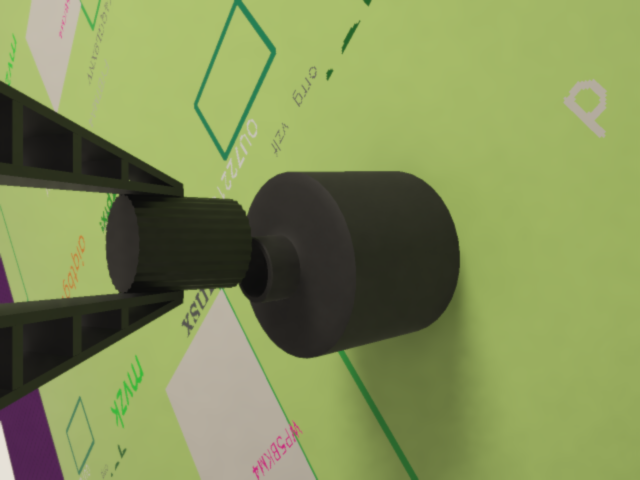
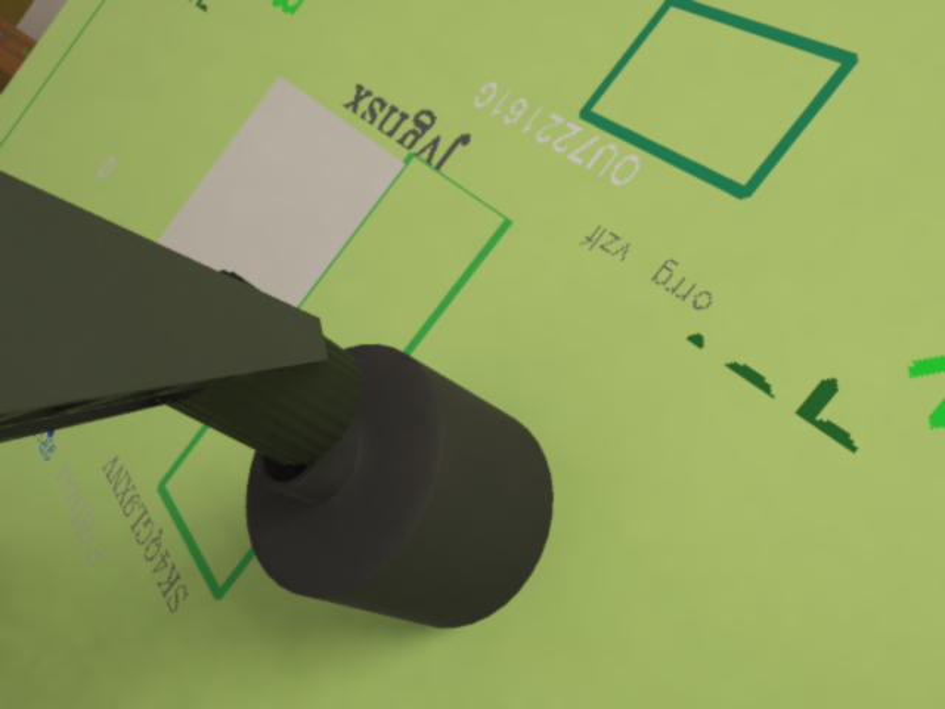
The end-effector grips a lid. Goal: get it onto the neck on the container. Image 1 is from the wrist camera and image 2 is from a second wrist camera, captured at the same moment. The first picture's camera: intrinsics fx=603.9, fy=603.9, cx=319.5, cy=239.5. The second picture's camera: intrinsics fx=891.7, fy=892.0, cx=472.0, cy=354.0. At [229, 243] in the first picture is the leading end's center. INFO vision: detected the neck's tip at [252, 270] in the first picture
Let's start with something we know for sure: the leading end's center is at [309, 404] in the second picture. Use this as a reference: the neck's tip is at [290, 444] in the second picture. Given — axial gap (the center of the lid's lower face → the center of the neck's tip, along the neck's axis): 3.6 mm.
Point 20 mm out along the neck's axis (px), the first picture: [190, 278]
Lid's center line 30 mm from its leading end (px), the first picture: [128, 243]
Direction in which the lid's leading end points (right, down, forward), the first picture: [0.80, 0.00, 0.60]
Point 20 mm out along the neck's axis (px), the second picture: [215, 414]
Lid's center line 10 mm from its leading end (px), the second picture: [276, 384]
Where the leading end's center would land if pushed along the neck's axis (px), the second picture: [321, 409]
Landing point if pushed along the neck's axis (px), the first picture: [239, 242]
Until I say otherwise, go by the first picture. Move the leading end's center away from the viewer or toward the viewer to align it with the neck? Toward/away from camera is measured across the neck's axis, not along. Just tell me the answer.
Toward
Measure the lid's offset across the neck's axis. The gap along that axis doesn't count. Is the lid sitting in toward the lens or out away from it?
out
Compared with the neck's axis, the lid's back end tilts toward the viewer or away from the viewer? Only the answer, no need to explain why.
Away
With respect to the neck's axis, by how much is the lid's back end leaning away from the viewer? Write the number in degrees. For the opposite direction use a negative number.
+2
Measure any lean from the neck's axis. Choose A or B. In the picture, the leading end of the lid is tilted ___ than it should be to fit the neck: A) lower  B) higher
A
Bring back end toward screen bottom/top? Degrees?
Toward screen bottom, 5°
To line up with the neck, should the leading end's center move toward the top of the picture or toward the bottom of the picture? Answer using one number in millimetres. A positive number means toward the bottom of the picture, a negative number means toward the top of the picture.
+8.6
